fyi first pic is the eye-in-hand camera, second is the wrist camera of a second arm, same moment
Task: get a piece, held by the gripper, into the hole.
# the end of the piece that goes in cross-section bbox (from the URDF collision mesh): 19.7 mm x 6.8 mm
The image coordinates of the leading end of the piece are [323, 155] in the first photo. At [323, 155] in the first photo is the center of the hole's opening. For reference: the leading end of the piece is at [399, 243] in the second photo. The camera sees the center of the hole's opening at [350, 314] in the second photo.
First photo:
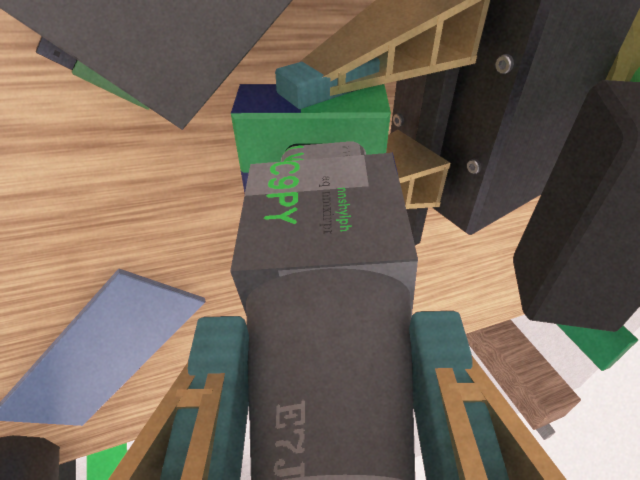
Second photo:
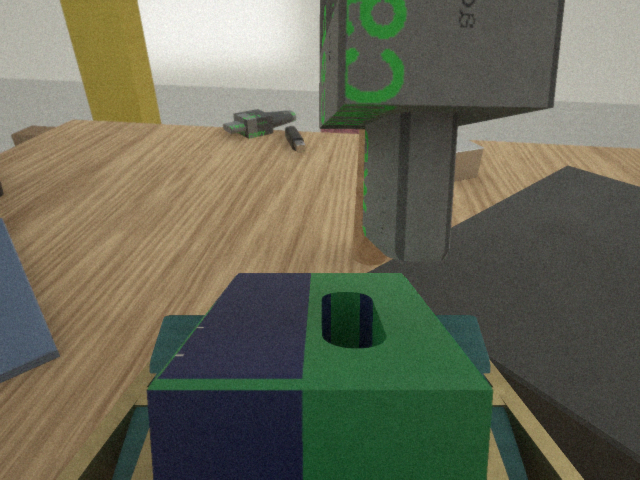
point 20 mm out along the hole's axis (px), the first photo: [323, 205]
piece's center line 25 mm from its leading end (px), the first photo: [325, 228]
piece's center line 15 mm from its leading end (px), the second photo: [405, 116]
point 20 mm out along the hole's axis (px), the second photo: [352, 152]
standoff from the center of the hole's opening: 9.1 mm
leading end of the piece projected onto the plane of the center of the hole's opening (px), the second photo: [397, 315]
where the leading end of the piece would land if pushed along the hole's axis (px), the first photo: [323, 135]
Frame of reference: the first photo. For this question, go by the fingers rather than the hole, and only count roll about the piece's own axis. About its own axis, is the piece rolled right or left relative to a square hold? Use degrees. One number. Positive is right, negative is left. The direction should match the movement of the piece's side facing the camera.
-3
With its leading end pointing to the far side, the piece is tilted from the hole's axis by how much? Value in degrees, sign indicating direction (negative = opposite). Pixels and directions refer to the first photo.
0
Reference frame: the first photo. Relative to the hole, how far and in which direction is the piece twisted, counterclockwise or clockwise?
It's twisted 5° counterclockwise.
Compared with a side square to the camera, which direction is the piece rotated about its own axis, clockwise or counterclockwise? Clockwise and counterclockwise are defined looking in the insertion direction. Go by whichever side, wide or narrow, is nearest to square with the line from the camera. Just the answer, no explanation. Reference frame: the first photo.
counterclockwise
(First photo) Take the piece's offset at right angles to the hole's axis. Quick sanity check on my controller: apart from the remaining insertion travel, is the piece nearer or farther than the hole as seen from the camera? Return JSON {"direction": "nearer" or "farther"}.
{"direction": "nearer"}
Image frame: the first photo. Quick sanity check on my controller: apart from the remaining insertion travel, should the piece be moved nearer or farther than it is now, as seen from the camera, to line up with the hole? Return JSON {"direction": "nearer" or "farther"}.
{"direction": "farther"}
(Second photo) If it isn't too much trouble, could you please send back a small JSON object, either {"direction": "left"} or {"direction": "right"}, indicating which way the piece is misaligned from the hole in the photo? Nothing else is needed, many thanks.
{"direction": "right"}
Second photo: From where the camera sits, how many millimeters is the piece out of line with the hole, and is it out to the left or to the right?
5.9 mm, to the right
